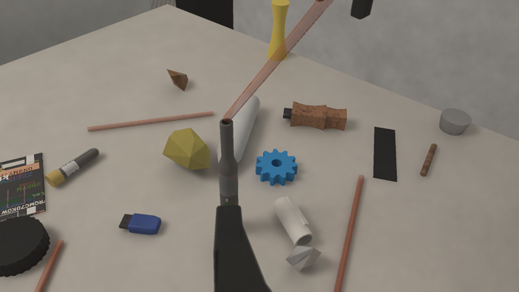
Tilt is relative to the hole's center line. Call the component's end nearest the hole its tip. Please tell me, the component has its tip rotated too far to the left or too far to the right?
Too far to the left.
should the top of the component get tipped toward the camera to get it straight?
no
